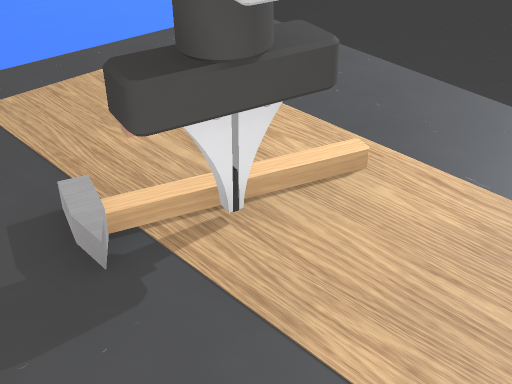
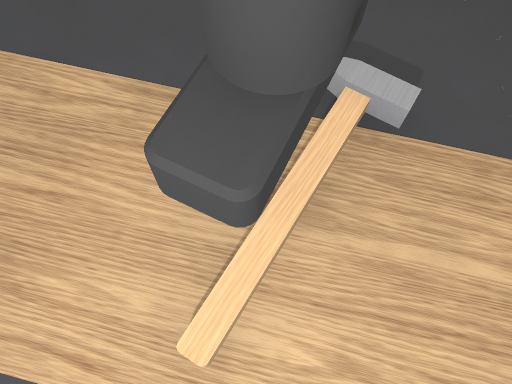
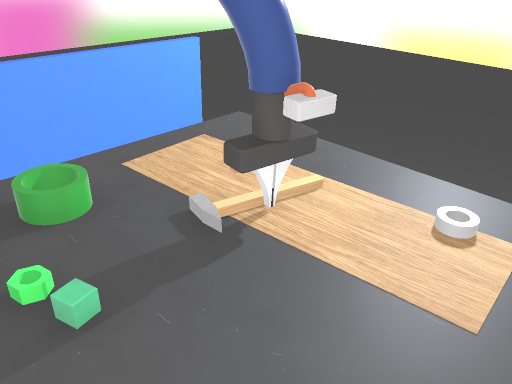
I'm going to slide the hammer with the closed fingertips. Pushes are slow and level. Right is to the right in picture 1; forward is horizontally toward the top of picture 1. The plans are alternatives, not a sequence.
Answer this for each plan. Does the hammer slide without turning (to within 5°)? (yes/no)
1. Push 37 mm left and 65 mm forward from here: no
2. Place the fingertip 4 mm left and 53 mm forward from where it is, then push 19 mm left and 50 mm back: no
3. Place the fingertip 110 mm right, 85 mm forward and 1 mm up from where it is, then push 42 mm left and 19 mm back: yes
